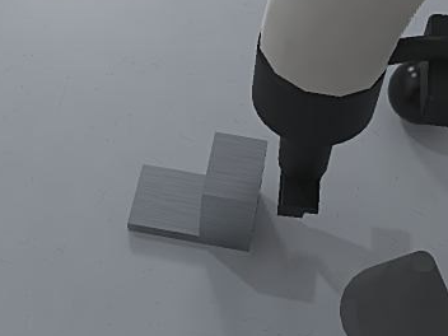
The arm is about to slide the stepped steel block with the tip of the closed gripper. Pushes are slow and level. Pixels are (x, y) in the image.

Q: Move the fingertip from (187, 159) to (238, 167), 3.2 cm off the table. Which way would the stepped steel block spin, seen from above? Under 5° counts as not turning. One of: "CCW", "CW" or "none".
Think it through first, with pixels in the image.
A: In the image, it goes mostly right.
The center of mass is at (220, 194). Projected to the push's height, it's at (221, 190).
The push's line passes above the center of mass.
Pushing right, above the center of mass, turns it clockwise.
Answer: CW
